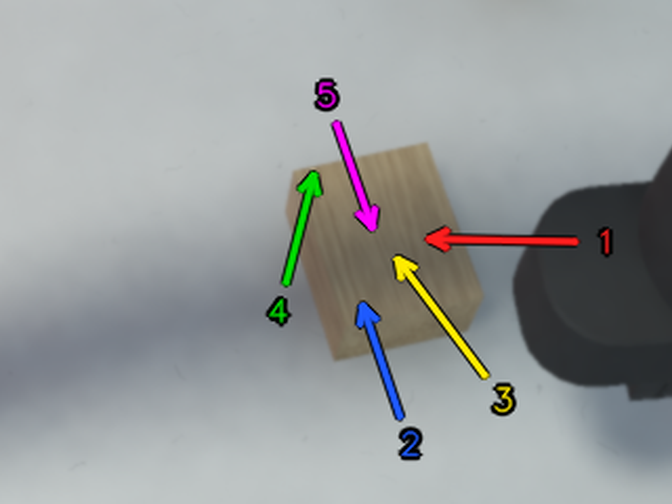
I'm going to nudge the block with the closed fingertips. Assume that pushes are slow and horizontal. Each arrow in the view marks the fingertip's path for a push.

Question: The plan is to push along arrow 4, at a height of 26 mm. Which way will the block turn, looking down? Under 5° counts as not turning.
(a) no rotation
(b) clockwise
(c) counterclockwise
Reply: b

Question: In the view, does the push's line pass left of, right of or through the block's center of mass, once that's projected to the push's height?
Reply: Left of it

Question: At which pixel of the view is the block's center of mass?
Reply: (380, 251)

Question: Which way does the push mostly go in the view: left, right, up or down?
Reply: up

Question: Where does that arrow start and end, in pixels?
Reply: From (286, 282) to (313, 175)
